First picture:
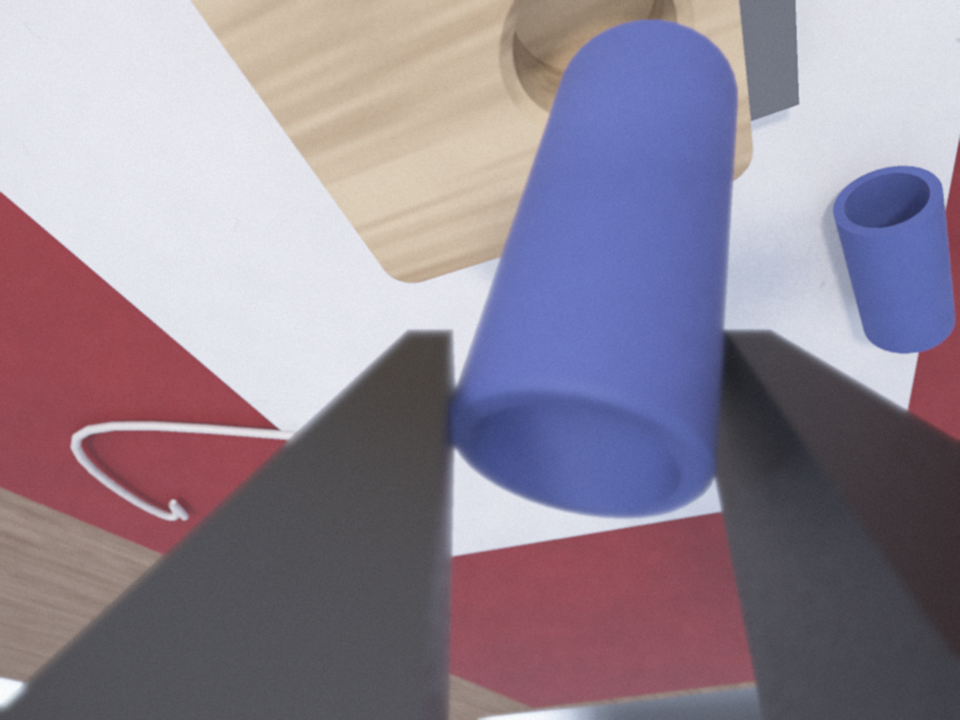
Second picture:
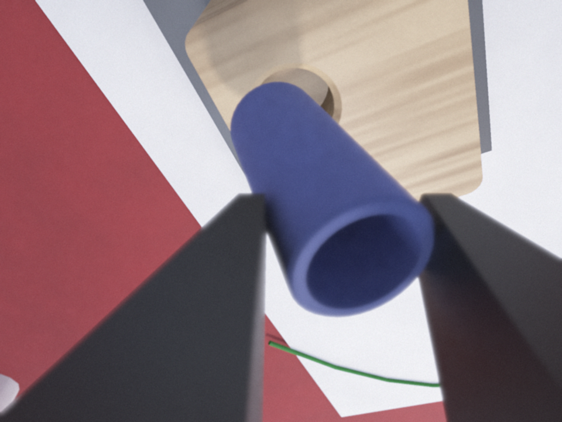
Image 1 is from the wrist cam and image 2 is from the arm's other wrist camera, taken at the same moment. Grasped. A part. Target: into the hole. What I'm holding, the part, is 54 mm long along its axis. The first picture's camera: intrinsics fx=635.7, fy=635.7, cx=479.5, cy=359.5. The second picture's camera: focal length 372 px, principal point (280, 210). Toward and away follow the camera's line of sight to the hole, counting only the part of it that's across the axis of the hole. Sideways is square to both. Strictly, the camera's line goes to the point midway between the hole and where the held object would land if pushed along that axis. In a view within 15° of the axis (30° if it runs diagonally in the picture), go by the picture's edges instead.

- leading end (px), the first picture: (643, 108)
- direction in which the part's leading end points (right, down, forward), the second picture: [-0.26, -0.55, 0.79]
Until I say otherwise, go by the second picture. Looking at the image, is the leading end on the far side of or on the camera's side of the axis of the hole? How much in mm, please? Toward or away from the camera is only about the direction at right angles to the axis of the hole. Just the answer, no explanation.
2 mm to the camera's side
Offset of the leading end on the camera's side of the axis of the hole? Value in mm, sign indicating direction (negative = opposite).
+2
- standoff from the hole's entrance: 13 mm
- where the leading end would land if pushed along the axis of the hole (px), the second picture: (275, 106)
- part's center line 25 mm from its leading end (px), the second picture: (304, 173)
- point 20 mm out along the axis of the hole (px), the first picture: (614, 126)
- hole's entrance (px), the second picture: (293, 112)
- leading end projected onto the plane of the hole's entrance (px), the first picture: (629, 63)
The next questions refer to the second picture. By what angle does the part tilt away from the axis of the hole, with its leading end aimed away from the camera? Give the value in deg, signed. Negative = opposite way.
+5
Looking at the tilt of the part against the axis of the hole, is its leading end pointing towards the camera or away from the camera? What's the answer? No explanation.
away
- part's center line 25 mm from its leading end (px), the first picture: (617, 237)
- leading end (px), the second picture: (275, 127)
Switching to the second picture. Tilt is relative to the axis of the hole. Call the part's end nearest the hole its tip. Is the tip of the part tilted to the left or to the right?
The tip is tilted to the left.
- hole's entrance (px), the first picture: (595, 52)
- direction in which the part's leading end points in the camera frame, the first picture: [0.26, -0.79, 0.55]
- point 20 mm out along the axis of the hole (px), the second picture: (295, 147)
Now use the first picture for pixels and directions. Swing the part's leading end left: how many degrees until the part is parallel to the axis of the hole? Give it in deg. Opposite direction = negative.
+16
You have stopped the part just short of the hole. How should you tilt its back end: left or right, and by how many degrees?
Right, 16°
